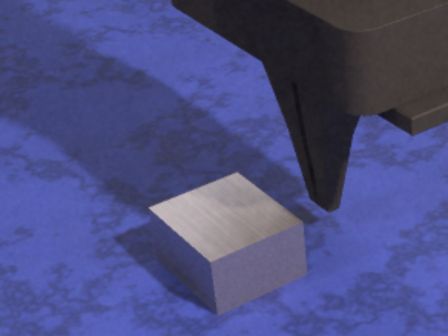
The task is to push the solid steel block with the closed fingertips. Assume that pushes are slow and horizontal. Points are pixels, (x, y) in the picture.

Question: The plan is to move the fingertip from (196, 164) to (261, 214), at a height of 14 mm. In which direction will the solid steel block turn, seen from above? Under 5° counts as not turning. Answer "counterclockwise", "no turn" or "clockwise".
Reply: clockwise

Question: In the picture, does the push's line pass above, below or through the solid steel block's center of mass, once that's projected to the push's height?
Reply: Above it
